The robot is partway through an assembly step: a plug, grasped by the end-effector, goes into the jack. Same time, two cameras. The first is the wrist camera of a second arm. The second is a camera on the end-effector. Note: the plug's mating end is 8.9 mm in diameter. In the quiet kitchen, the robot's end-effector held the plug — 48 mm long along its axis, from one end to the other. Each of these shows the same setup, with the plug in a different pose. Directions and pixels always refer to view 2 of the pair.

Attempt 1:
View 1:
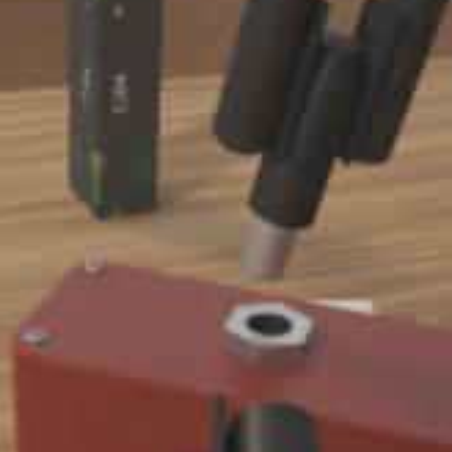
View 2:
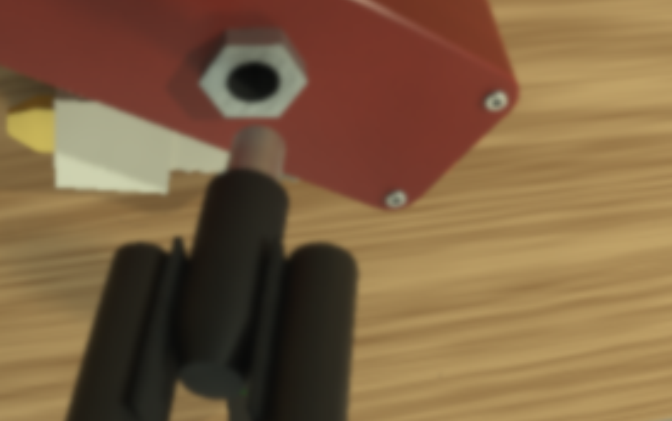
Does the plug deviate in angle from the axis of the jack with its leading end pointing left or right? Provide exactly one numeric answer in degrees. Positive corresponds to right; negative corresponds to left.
11
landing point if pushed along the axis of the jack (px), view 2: (258, 106)
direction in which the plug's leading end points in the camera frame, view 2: [0.00, -0.72, 0.70]

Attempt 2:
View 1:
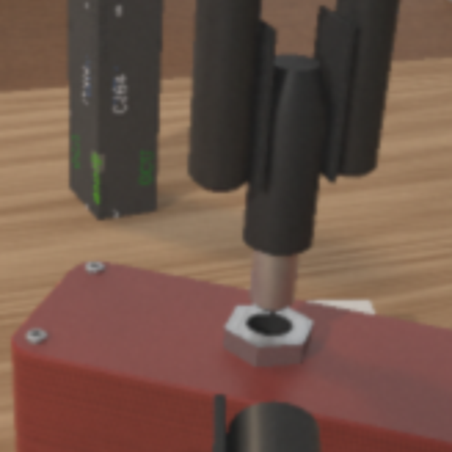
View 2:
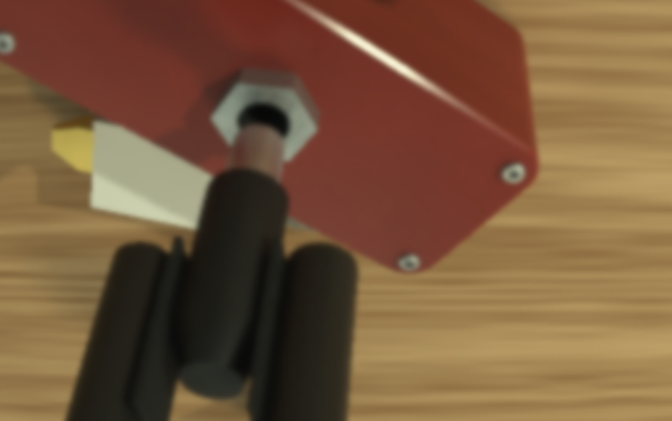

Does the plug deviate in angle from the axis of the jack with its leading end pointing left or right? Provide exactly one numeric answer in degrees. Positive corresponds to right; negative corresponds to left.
0
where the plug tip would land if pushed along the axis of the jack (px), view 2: (263, 123)
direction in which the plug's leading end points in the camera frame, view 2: [0.00, -0.72, 0.70]

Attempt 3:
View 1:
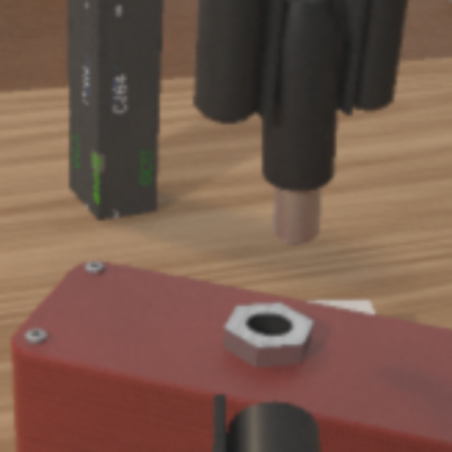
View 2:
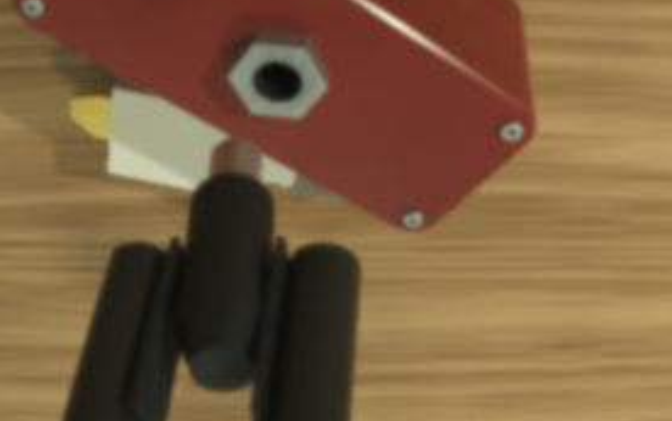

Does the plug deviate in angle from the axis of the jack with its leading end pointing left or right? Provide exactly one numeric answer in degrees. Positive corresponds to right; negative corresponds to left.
-5
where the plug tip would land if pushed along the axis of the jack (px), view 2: (252, 90)
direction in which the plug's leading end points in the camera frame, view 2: [-0.13, -0.64, 0.76]

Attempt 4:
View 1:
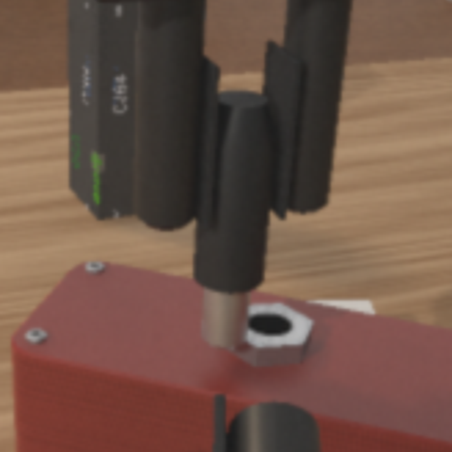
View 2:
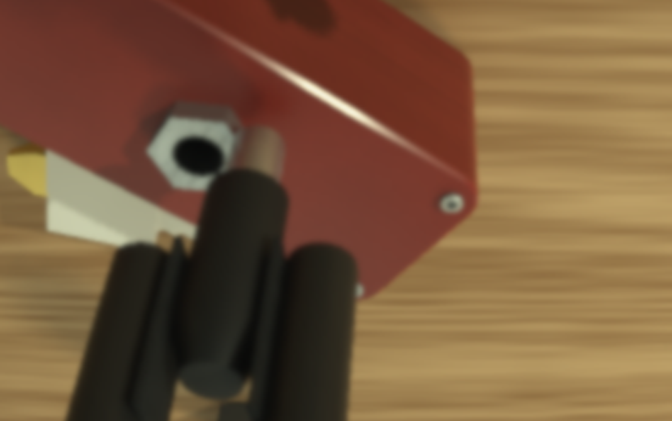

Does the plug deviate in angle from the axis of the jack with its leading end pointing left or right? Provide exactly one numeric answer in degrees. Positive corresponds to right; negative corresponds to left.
0
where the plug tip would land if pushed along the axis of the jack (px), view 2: (260, 140)
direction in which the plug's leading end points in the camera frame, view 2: [0.00, -0.72, 0.70]
